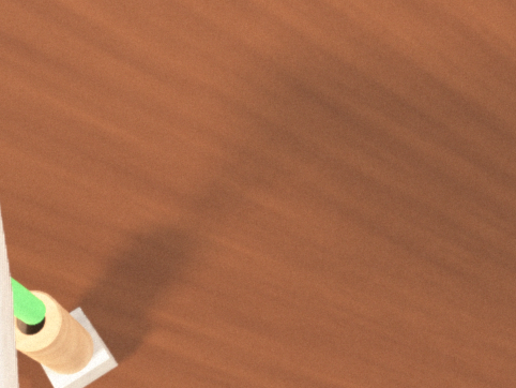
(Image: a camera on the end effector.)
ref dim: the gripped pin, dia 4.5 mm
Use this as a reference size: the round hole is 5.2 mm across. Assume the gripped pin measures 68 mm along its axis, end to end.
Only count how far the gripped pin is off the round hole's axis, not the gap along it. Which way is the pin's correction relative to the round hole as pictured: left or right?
Left

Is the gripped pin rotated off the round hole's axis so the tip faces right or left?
right

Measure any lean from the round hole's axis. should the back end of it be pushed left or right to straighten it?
right

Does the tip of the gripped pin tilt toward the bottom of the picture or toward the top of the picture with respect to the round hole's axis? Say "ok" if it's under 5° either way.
ok
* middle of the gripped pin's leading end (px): [33, 311]
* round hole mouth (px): [30, 320]
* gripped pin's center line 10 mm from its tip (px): [18, 301]
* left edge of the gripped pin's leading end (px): [19, 311]
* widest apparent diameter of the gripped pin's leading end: 28 px
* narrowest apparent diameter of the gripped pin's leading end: 25 px
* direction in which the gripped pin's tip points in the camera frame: [0.03, 0.33, 0.94]
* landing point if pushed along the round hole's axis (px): [44, 320]
